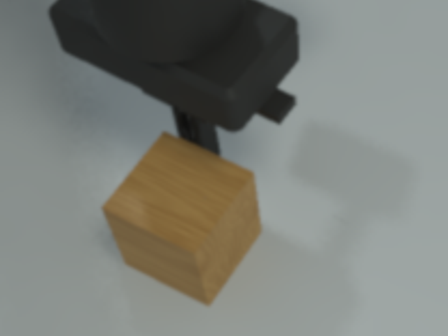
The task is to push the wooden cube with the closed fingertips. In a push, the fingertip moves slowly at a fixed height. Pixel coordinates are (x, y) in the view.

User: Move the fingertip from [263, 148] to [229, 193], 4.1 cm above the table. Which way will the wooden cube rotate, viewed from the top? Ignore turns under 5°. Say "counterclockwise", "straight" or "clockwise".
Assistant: clockwise
